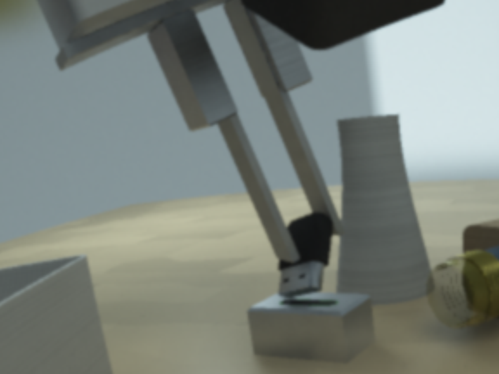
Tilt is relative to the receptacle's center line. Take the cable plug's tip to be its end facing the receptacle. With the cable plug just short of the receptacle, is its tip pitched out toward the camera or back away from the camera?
Out toward the camera
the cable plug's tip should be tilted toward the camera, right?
no
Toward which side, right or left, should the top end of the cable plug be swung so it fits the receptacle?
left
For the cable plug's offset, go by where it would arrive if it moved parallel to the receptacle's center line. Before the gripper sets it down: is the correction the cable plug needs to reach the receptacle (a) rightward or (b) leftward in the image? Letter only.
a
